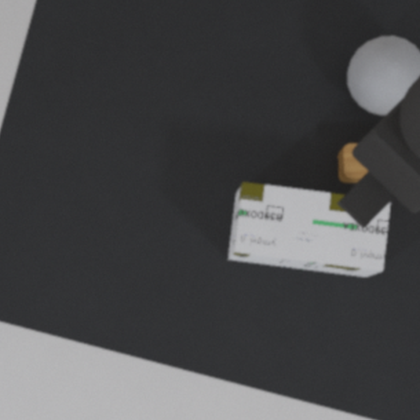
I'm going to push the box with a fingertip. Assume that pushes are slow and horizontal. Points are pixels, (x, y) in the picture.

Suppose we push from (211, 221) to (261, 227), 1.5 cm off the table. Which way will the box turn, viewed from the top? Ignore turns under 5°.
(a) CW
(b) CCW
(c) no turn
c
